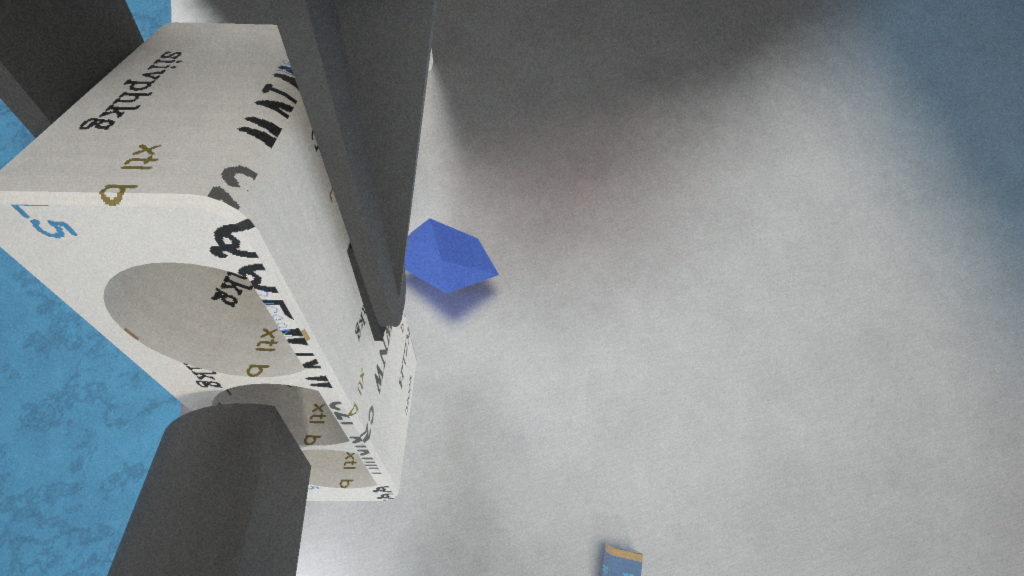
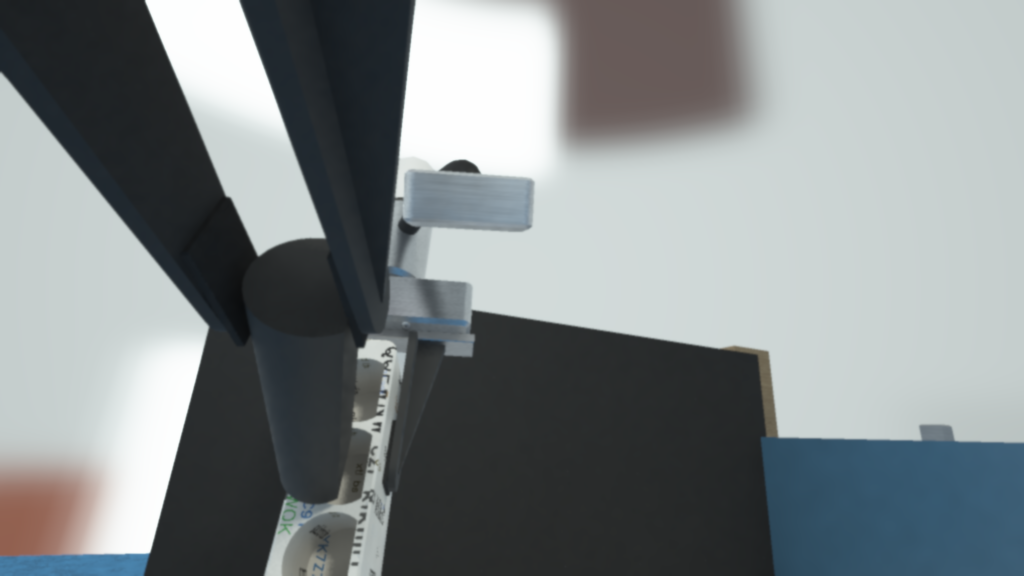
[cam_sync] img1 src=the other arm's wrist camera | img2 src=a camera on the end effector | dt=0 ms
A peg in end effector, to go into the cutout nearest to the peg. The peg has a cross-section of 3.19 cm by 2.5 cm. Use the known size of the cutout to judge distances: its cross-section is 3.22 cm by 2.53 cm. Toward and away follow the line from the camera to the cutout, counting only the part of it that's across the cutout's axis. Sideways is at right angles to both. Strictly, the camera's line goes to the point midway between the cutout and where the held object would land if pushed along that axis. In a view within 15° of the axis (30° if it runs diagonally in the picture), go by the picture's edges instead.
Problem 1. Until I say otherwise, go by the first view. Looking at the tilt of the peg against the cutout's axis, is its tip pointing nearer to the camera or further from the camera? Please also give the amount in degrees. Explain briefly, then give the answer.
If it were straight, the peg would be seen about 71° from end-on
It's seen about 61° from end-on
Its rear end leans 71 - 61 = 10° nearer to the camera, so its tip points further from the camera
=> further, 10°
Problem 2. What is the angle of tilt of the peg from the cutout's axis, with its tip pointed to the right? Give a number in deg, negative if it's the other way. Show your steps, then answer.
Tip at (250, 445)
20 mm back along its center line: (225, 545)
If it were straight, that would be at (213, 550)
The difference has a component of 10.7 px to the right
At about 6.0 px/mm, that's 10.7 / 6.0 = 1.8 mm
Its rear end leans asin(1.8 / 20) = 5° that way, so its tip points to the left
=> -5
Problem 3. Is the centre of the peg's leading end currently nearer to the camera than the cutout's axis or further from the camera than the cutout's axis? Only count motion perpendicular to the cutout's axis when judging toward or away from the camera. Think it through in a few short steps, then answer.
The first view: tip at (250, 445), cutout at (293, 418)
The second view: tip at (322, 464), cutout at (345, 464)
Let g be the gap along the axis, d the offset away from the first view's camera, and s the offset to the right in the first view
s ≈ -6.6 mm
In the first view it looks 6.8 mm out along the axis: 0.93 g + 0.37 d + 0.01 s = 6.8
In the second view it looks -7.3 mm across the axis (right is positive): -0.91 d + 0.41 s = -7.3
Solving: g = 5.4 mm, d = 5.0 mm
=> further
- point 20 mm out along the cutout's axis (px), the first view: (263, 516)
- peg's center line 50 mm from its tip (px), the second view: (320, 408)
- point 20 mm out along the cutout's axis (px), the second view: (337, 450)
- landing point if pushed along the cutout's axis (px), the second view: (324, 467)
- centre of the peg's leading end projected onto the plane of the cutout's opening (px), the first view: (258, 421)
